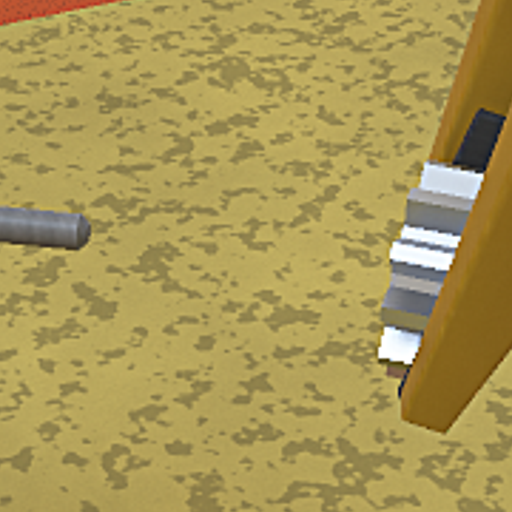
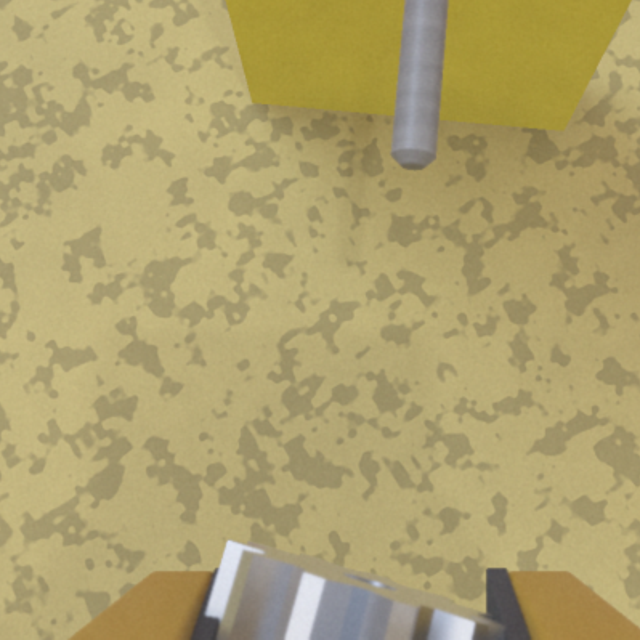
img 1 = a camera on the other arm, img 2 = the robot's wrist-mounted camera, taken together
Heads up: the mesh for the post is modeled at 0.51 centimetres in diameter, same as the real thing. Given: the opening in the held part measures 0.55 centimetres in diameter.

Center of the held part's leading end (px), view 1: (410, 267)
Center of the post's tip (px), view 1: (88, 233)
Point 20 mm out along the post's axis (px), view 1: (235, 247)
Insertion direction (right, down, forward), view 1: [-0.96, -0.11, 0.25]
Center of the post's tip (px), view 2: (412, 166)
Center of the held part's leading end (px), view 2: (369, 581)
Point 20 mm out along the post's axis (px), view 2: (397, 347)
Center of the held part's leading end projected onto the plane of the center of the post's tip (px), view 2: (406, 166)
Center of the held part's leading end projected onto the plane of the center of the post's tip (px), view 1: (87, 235)

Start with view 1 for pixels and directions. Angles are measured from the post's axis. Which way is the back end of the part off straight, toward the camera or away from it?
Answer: Toward the camera, by 8°.

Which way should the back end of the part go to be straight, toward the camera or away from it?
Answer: Away from the camera, by 8°.

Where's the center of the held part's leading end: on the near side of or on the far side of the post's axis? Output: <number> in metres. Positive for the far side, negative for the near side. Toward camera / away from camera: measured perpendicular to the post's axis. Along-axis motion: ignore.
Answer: -0.0006

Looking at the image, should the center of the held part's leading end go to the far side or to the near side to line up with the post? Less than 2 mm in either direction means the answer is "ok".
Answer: ok

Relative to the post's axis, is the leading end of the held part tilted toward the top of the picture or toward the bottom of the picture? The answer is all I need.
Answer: Up
